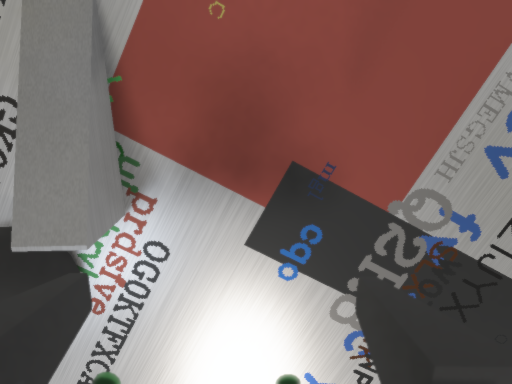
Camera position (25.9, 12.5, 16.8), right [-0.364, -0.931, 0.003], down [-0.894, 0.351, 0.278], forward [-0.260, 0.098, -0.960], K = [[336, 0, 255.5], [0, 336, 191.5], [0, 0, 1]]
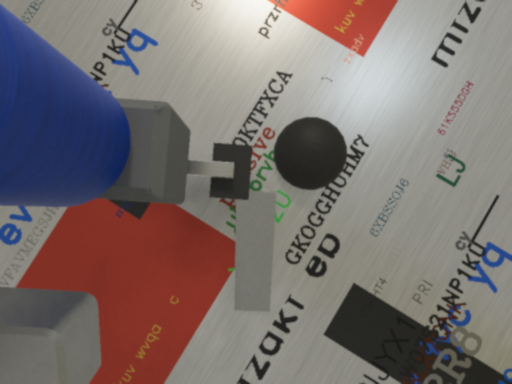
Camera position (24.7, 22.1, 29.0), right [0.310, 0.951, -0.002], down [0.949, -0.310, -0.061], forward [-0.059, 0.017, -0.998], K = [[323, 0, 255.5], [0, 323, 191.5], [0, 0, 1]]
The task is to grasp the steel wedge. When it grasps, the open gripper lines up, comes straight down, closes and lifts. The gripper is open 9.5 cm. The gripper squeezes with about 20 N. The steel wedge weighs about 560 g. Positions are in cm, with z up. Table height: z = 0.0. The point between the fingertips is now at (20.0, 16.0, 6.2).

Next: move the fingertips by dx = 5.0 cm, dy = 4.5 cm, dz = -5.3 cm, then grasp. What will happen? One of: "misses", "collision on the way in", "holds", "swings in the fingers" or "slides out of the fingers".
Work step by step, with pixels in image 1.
Open fingertips: (8, 175) and (206, 177)
Their height above the table: 0.9 cm
Way in: clear.
The fingers overlap it by 2.7 cm from their tips.
Width at the pads: 3.2 cm
Once gripped, the pads press on it head-on.
Weight: about 560 g
Center of mass: (70, 151), 1.3 cm horizontally from the middle of where it's gripped
The pads can hold that.
Answer: holds
